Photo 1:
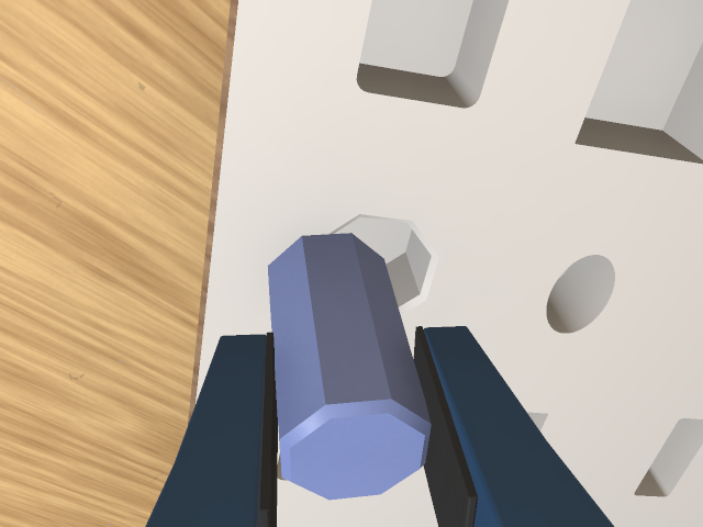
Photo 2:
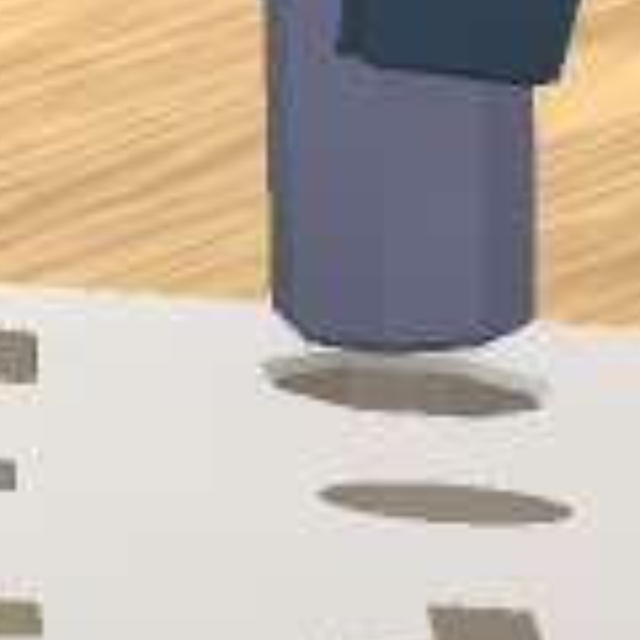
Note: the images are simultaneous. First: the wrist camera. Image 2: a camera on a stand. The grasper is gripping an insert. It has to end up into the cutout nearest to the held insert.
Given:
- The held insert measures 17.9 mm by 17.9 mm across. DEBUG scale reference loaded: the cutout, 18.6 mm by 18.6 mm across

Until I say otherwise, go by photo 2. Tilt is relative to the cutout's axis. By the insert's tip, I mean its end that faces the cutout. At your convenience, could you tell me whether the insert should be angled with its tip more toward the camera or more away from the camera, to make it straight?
Toward
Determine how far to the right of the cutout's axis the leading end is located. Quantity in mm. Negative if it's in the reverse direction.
-0.7
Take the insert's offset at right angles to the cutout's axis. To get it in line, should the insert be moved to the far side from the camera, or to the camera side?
To the camera side, 7.9 mm.
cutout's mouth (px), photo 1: (372, 272)
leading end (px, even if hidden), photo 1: (325, 276)
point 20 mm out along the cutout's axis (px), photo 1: (391, 351)
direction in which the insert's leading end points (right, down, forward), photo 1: [-0.14, -0.61, 0.78]
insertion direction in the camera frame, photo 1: [-0.11, -0.53, 0.84]
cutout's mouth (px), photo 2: (409, 383)
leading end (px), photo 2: (404, 325)
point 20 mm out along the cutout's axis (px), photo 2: (430, 108)
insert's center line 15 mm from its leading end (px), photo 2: (400, 123)
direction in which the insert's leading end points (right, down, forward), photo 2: [-0.04, 0.94, 0.33]
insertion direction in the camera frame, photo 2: [-0.12, 0.96, 0.26]
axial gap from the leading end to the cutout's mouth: 2.6 mm
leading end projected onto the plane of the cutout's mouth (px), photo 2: (401, 360)
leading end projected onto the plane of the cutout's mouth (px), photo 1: (324, 267)
